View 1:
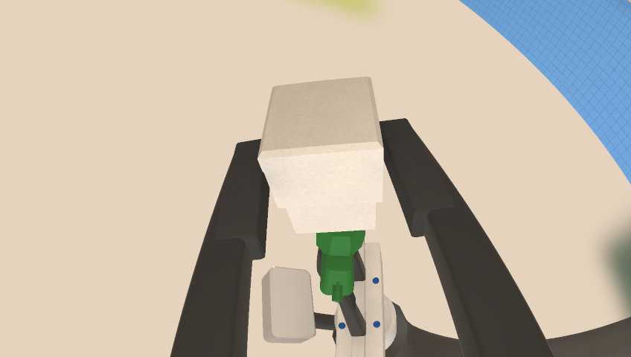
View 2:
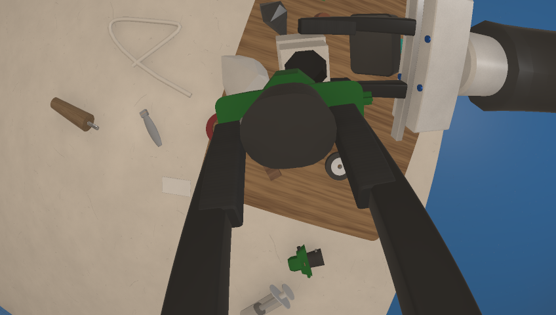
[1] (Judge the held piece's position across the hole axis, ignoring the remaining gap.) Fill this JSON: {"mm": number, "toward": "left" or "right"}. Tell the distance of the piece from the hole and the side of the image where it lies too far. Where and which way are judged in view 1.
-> {"mm": 1.3, "toward": "right"}
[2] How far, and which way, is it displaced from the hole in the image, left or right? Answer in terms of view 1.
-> 1.3 mm right
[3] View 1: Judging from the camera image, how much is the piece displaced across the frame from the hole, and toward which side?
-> 1.3 mm toward the right
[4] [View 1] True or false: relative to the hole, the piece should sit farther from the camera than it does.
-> False
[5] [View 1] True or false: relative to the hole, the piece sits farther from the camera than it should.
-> True
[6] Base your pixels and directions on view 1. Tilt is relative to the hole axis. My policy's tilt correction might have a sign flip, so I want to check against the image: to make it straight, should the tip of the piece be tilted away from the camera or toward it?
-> The tip should be tilted away from the camera.
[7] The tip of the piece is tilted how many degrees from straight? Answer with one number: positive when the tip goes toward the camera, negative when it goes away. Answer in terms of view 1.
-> +4°
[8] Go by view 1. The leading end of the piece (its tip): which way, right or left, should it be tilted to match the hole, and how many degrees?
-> Left, 8°
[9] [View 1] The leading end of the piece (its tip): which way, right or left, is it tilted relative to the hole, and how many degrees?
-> Right, 8°
